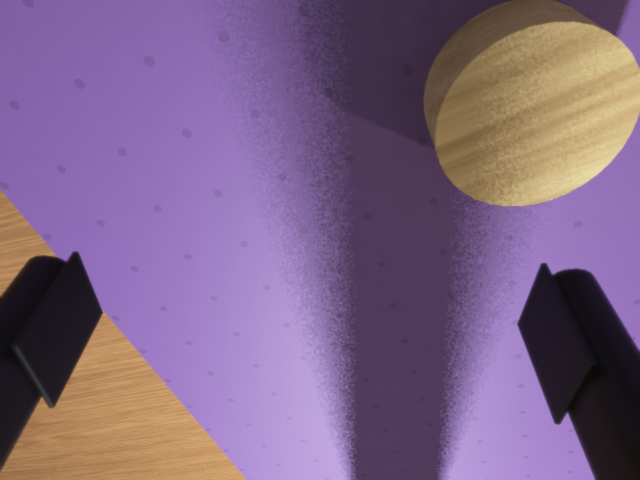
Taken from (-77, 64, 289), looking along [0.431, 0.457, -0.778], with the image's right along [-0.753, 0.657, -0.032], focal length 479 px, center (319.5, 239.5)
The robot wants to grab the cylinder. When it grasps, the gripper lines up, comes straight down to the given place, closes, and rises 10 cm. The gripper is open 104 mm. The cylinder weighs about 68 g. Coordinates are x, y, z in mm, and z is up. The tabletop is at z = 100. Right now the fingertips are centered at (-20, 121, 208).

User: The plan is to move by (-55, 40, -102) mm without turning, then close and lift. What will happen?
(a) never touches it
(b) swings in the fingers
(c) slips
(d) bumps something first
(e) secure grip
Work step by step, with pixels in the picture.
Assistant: Open fingertips: (360, 94) and (628, 99)
Their height above the table: 6 mm
Way in: clear.
The fingers overlap it by 25 mm from their tips.
Width at the pads: 68 mm
Once gripped, the pads press on it head-on.
Weight: about 68 g
Center of mass: (521, 107), 1 mm horizontally from the middle of where it's gripped
The pads can hold that.
Answer: e

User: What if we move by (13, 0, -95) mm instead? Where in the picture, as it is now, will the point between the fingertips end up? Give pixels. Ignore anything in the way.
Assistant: (296, 137)

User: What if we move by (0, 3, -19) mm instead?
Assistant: (319, 247)

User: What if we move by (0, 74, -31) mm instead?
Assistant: (450, 342)
